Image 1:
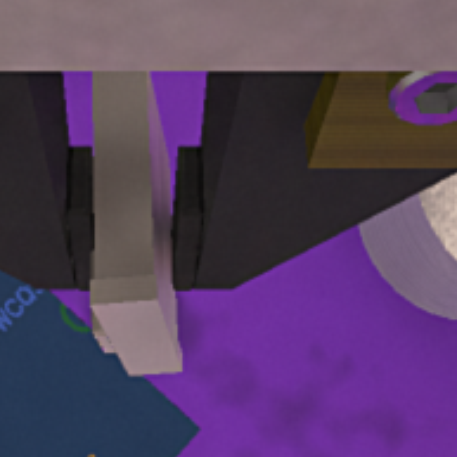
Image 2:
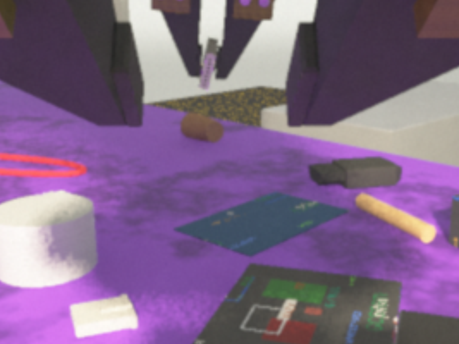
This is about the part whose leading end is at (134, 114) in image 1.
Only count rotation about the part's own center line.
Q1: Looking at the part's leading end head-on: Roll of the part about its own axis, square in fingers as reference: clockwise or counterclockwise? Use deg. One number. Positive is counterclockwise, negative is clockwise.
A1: -9
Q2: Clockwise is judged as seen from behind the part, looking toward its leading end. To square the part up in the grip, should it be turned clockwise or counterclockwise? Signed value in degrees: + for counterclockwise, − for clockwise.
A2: -9
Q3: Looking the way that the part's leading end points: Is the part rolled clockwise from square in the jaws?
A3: No
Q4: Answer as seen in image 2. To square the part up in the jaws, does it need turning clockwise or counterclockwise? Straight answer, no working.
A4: Counterclockwise
